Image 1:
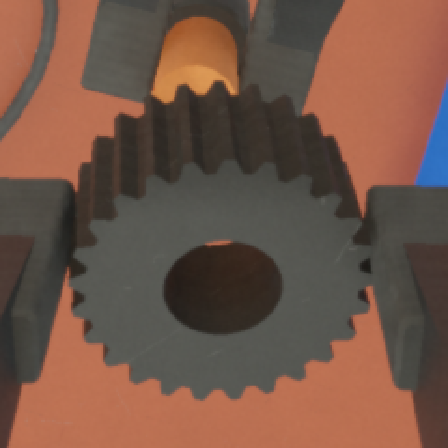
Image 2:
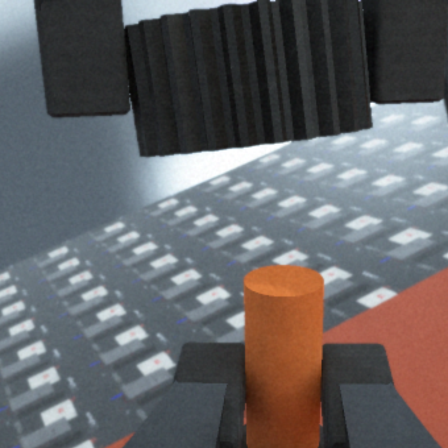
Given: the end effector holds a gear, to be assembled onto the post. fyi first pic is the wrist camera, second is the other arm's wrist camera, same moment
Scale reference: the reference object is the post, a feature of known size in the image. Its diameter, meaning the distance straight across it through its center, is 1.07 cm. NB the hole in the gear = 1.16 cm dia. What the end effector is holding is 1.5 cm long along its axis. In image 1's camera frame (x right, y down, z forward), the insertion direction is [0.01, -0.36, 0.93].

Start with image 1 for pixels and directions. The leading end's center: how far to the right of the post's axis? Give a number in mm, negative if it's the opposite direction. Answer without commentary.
3
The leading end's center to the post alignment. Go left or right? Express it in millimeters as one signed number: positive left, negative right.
3
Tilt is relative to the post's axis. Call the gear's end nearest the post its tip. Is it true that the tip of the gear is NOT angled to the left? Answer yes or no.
no
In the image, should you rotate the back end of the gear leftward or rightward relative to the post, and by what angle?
Leftward, 5°
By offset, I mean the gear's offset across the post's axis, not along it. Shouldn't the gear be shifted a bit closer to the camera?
Yes
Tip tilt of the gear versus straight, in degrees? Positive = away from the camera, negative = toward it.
-12°
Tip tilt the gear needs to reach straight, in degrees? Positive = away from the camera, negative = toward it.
+12°
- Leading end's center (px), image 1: (213, 201)
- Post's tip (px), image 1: (194, 108)
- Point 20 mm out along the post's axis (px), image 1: (188, 167)
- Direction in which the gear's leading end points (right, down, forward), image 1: [-0.06, -0.54, 0.84]
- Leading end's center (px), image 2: (256, 141)
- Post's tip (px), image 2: (283, 280)
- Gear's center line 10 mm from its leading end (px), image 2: (245, 59)
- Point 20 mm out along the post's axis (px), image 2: (285, 128)
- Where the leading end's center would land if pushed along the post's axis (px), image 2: (257, 267)
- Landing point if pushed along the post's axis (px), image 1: (215, 147)
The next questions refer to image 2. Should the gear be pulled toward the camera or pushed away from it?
pulled
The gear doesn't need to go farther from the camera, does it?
No, it doesn't.
